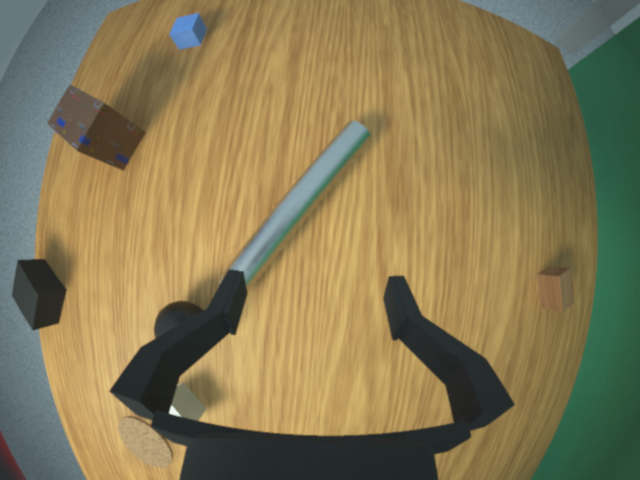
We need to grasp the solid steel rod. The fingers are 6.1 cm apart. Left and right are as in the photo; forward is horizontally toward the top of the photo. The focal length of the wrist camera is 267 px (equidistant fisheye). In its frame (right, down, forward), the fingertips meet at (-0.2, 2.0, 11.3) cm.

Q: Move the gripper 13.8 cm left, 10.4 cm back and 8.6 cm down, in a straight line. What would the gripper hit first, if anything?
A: Nothing

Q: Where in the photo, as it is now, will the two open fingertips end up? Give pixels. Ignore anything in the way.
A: (140, 371) and (195, 384)

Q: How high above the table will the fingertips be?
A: 3.6 cm
